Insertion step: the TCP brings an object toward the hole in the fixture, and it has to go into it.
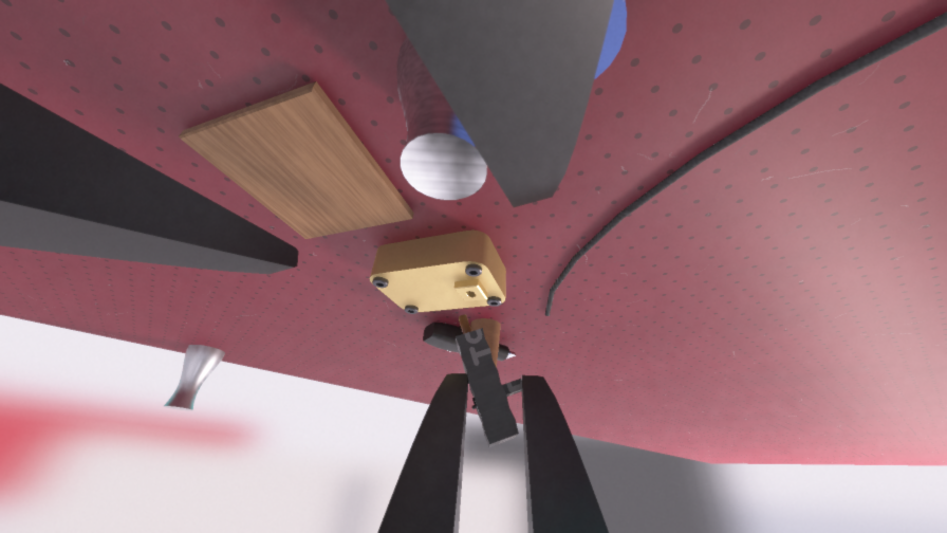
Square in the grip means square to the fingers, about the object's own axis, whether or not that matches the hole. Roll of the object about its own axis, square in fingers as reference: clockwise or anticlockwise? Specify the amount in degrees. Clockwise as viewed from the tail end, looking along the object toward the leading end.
Unclear from this view: probably between 19 deg clockwise and 18 deg anticlockwise. A closer look or another angle would help.

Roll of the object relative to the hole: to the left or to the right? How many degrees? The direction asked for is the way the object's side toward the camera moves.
Unclear from this view: somewhere between 6 deg left and 30 deg right. I'd look again from closer, or from another side.

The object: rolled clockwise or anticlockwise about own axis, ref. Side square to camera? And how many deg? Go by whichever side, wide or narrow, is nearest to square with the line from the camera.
Unclear from this view: somewhere between 30 deg clockwise and 7 deg anticlockwise. A closer look or another angle would help.

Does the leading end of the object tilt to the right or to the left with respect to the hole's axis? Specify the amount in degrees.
left, 22 deg

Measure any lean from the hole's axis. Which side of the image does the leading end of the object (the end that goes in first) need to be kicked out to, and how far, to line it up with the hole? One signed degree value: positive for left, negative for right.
-22°

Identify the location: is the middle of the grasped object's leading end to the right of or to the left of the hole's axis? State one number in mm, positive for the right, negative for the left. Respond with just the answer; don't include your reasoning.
-3

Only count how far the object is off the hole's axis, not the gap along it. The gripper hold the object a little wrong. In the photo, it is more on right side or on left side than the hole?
Left side

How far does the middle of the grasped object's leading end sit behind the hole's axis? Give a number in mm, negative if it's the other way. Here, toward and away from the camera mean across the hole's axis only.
-1

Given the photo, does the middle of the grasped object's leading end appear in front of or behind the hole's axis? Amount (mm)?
in front, 1 mm

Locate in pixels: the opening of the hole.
(470, 294)

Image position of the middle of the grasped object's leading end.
(462, 317)

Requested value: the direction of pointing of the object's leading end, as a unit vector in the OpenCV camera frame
[-0.32, -0.81, 0.50]

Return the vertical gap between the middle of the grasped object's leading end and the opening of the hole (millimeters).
12 mm

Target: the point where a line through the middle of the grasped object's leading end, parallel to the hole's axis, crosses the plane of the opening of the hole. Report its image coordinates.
(464, 292)

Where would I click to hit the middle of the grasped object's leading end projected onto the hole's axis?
(468, 319)
